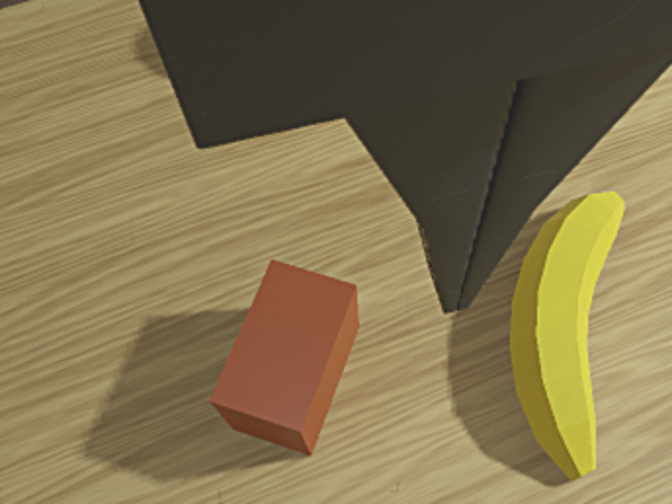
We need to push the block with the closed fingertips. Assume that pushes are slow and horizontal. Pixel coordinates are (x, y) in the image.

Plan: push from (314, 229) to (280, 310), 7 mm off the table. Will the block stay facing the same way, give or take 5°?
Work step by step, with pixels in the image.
In the image, it goes mostly down.
The center of mass is at (292, 360). Projected to the push's height, it's at (296, 372).
The push's line passes left of the center of mass.
Pushing down, left of the center of mass, turns it counterclockwise.
Answer: No
